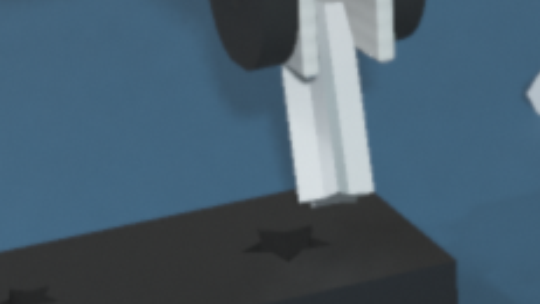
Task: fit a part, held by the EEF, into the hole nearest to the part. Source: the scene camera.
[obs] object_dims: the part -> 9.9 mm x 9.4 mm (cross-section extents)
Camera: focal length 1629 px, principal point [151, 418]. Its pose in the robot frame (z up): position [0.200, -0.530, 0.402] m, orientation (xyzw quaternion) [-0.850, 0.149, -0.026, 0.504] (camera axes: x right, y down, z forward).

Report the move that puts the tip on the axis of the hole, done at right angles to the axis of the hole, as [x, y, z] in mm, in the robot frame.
[-7.5, 0.0, 0.0]
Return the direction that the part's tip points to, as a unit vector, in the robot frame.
[-0.12, -0.53, -0.84]
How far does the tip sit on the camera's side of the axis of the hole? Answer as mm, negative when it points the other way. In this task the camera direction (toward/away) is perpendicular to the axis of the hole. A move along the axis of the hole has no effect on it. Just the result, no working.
-2.5
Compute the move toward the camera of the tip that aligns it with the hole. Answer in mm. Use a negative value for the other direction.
2.5
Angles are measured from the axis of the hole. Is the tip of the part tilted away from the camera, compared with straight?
No
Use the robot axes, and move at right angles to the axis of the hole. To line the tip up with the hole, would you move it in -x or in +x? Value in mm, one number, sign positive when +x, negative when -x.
-7.5
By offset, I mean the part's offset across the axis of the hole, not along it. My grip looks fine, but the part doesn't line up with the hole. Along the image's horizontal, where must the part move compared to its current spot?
To the left of it.
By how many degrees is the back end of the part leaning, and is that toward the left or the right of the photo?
4°, toward the left.
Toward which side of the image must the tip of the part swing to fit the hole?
Left
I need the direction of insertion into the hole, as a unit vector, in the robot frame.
[0.00, 0.00, -1.00]
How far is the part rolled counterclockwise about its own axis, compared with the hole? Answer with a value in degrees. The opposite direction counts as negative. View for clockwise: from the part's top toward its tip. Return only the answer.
2
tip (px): [336, 199]
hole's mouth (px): [286, 242]
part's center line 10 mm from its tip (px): [326, 126]
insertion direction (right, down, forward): [0.11, 0.87, 0.49]
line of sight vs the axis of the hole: 66°
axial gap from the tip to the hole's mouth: 4.7 mm
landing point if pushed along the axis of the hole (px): [337, 231]
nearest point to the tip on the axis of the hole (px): [284, 210]
